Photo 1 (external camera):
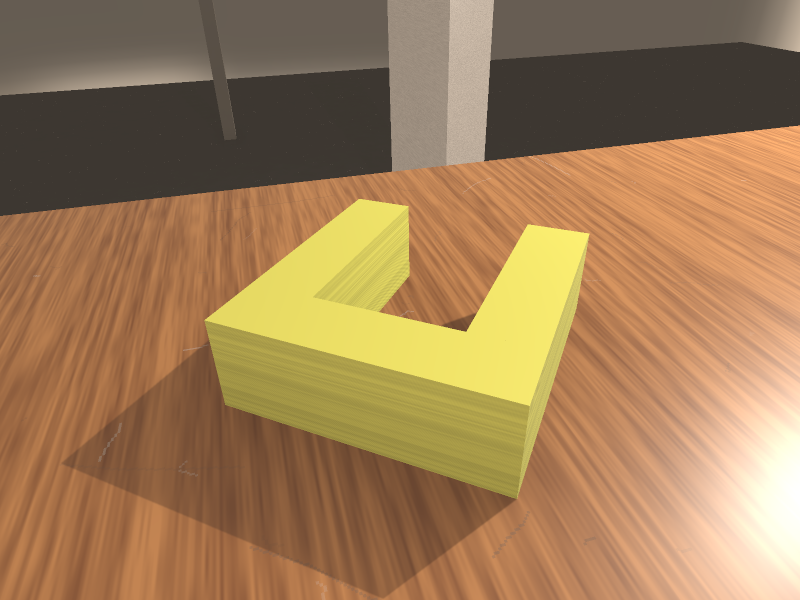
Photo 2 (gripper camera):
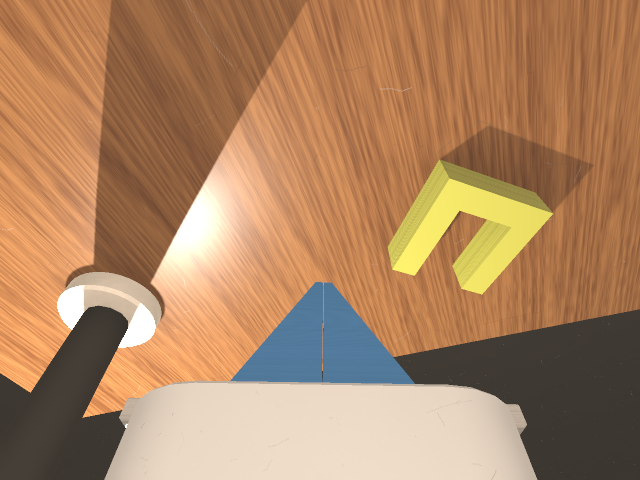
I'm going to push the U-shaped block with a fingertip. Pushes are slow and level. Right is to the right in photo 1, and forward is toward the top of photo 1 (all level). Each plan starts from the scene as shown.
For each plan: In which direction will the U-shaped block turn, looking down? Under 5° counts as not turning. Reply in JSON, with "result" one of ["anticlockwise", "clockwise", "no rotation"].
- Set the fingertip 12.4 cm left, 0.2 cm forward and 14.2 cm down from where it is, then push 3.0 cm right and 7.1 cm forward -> {"result": "anticlockwise"}
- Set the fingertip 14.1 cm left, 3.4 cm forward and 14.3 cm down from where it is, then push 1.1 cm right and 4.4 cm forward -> {"result": "clockwise"}
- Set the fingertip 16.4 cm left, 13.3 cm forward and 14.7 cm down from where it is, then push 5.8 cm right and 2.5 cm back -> {"result": "clockwise"}
